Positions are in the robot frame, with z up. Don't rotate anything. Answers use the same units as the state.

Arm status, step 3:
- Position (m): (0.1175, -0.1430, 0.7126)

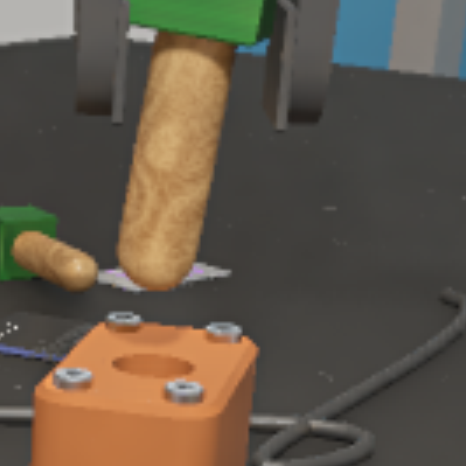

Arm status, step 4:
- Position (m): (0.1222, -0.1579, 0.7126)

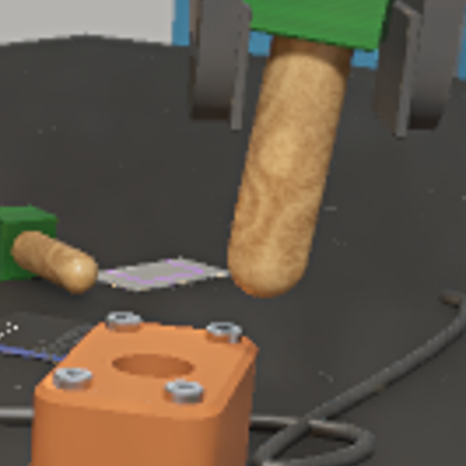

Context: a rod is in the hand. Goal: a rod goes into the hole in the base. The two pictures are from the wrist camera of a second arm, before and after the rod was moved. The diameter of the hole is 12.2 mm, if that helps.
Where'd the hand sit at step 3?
(0.1175, -0.1430, 0.7126)

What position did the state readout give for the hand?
(0.1222, -0.1579, 0.7126)
